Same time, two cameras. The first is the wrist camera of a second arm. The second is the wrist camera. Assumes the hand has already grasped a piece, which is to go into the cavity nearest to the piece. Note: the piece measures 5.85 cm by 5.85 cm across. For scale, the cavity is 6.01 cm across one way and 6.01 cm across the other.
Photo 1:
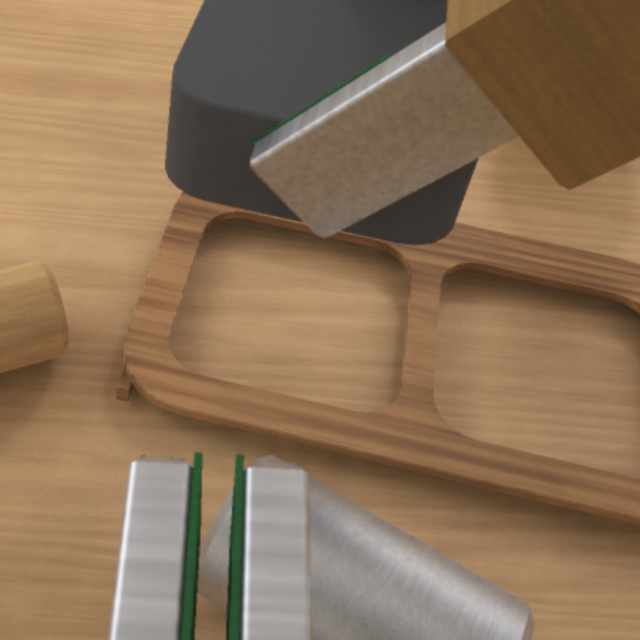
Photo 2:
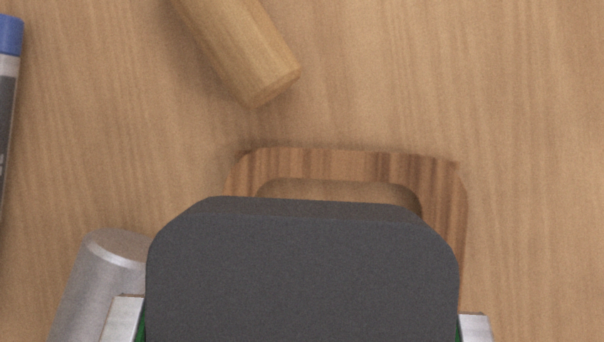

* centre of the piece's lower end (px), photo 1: [320, 135]
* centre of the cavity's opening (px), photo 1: [296, 302]
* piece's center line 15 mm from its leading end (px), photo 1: [333, 76]
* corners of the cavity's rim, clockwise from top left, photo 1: [211, 204], [415, 249], [398, 421], [158, 364]
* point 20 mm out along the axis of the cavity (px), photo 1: [308, 251]
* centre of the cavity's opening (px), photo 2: [333, 264]
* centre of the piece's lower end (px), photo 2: [299, 323]
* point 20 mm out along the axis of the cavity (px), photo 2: [334, 281]
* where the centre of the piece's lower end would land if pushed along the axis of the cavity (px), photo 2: [310, 254]
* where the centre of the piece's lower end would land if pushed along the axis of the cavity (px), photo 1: [279, 324]
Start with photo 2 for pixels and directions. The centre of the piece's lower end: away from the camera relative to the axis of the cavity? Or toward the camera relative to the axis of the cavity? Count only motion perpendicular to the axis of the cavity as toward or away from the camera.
toward
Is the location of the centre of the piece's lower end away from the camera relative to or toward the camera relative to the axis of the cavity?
toward
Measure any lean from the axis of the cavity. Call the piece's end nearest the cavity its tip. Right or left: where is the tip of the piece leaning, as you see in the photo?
left
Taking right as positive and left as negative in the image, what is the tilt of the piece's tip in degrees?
-2°
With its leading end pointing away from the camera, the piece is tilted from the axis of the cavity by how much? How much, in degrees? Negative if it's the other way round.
0
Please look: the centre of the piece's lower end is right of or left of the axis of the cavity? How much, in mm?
left, 8.6 mm
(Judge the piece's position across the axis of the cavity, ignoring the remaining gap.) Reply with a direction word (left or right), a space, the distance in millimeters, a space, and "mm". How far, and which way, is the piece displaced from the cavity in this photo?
left 8.6 mm
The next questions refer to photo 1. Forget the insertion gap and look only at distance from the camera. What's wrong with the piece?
Too close to the camera.
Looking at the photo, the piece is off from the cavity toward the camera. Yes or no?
Yes
